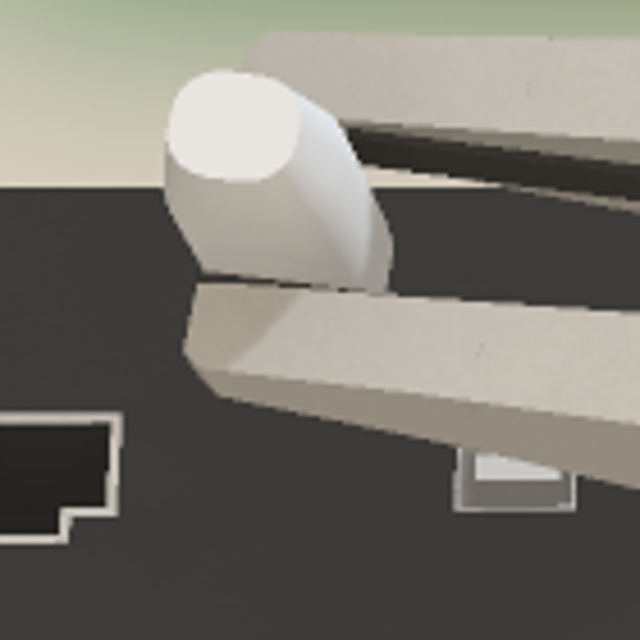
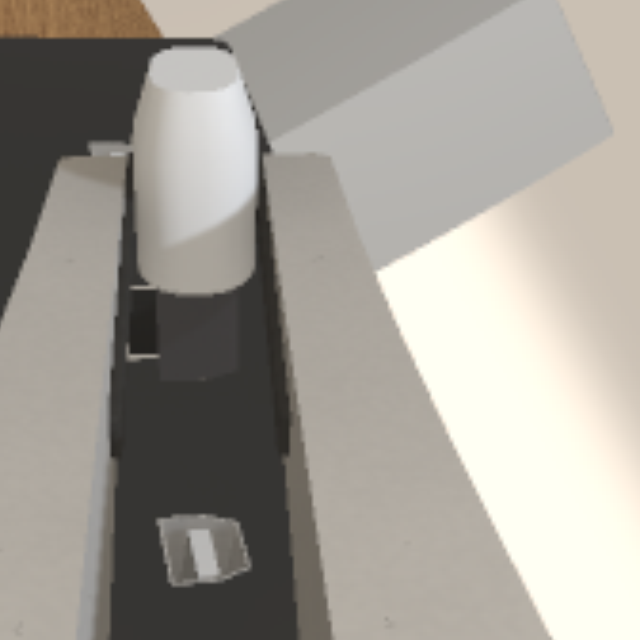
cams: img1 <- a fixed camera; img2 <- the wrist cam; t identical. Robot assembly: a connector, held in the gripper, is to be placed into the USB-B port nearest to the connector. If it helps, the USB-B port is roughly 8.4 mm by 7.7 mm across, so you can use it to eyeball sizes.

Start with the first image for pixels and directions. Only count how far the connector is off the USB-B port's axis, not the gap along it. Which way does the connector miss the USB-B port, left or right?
left
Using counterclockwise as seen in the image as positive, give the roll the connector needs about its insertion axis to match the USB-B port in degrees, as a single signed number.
9
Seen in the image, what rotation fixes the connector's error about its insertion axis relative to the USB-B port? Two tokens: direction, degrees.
anticlockwise 9
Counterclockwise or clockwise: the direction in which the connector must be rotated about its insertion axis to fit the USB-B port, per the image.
counterclockwise
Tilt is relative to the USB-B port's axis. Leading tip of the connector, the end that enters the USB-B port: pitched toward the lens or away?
Away
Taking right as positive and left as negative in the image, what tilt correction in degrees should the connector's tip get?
-4°
